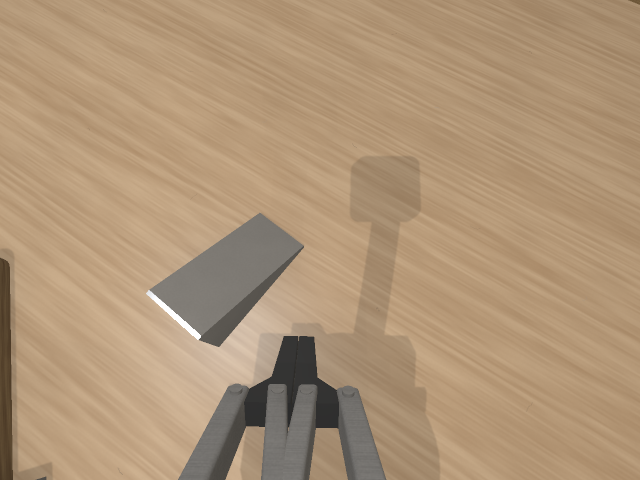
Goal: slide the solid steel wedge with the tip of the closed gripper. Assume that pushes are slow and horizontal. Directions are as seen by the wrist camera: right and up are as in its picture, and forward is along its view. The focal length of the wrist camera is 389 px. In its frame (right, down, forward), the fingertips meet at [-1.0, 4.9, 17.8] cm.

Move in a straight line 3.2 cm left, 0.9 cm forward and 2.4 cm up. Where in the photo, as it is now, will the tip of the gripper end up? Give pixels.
[233, 292]

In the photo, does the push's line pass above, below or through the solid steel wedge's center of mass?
Through it

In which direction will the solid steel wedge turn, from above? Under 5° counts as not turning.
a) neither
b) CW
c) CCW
a
